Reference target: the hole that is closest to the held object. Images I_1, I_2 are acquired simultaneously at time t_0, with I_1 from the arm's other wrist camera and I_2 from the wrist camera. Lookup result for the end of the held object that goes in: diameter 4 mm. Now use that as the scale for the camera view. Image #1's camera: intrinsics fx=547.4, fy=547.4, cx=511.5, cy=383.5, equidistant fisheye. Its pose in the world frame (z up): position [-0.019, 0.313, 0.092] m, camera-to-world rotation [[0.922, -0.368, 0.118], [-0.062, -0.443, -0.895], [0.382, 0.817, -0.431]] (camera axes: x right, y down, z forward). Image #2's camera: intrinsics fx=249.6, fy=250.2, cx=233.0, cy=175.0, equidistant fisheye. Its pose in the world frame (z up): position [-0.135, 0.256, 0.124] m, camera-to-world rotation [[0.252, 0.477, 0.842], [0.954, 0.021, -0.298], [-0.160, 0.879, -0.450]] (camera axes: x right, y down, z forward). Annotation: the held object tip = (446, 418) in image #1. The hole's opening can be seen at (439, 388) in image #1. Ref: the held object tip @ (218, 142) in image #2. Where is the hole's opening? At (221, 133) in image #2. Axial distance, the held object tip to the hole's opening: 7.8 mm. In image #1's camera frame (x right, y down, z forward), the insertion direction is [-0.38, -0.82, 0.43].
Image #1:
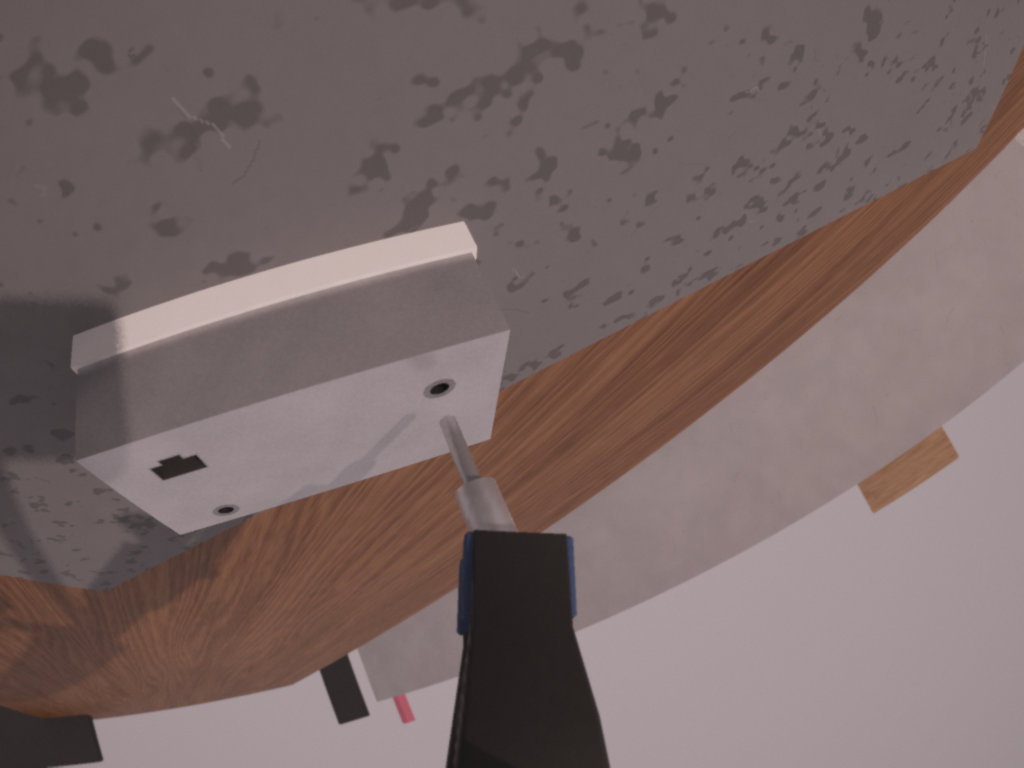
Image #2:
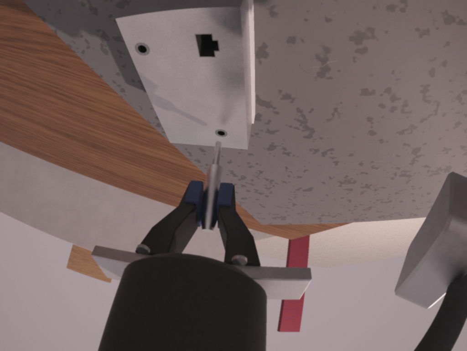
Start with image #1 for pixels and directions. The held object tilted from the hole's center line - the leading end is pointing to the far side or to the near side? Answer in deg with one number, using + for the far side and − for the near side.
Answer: 4.8
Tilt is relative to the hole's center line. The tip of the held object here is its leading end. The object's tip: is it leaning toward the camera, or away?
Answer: away
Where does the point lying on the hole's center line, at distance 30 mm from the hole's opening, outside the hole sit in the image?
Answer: (487, 507)
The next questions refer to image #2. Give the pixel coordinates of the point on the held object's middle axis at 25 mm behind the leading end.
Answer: (213, 179)
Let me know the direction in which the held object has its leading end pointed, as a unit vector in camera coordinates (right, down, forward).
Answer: [0.08, -0.88, 0.46]
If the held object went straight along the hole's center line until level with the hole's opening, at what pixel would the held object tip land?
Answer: (221, 132)
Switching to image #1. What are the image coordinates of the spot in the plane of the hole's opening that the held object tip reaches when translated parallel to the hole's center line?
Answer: (435, 389)
